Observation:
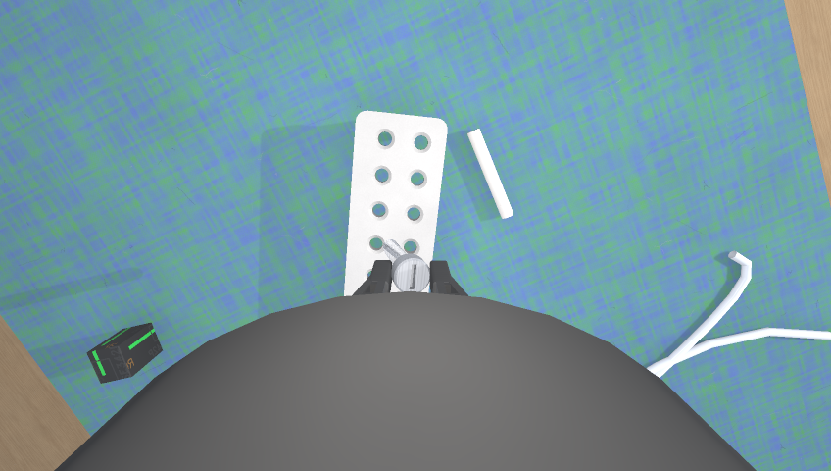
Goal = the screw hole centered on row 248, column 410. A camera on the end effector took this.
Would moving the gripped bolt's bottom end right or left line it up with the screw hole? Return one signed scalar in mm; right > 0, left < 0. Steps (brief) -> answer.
Leading end at [390, 246], screw hole at [410, 248]
Gap along the axis ≈ 45.5 mm
Pushed straight in, it lands at [393, 227]
Its miss has a component of 16.2 px left
Scale that way ≈ 1.62 px/mm
Offset = 16.2 / 1.62 = 10.0 mm
Answer: 10.0
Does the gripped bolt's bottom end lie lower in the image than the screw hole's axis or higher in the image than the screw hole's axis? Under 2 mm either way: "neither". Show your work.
Leading end at [390, 246], screw hole at [410, 248]
Gap along the axis ≈ 45.5 mm
Pushed straight in, it lands at [393, 227]
Its miss has a component of 20.8 px up in the image
Scale that way ≈ 1.57 px/mm
Offset = 20.8 / 1.57 = 13.2 mm
Answer: higher
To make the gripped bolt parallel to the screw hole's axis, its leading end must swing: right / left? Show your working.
Leading end at [390, 246]
30 mm back along its center line: [402, 263]
If it were straight, that would be at [386, 264]
The difference has a component of 16.1 px right
At about 2.28 px/mm, that's 16.1 / 2.28 = 7.1 mm
Its back end leans asin(7.1 / 30) = 14° that way, so its leading end points left
Answer: right
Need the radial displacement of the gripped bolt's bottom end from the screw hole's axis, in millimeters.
16.6 mm
